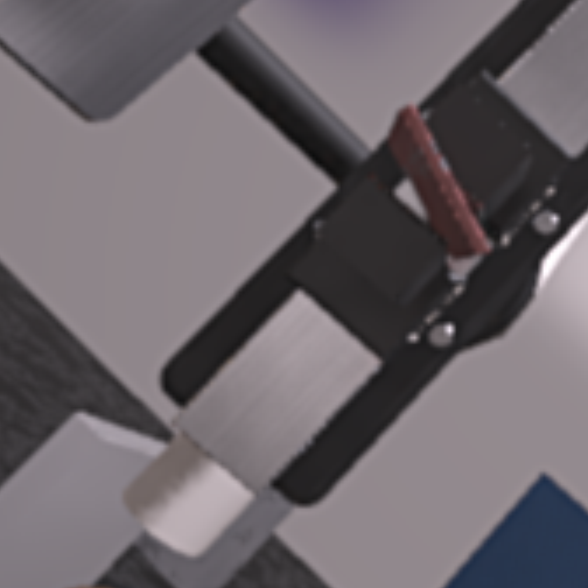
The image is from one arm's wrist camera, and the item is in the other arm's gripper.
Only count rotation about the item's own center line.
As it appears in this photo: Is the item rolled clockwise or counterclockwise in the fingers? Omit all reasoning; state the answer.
Clockwise
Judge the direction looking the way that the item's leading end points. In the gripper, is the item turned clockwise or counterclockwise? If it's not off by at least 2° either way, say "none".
Counterclockwise
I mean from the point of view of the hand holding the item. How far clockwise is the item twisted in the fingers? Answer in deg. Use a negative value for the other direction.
-19
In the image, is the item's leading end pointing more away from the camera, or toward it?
Toward
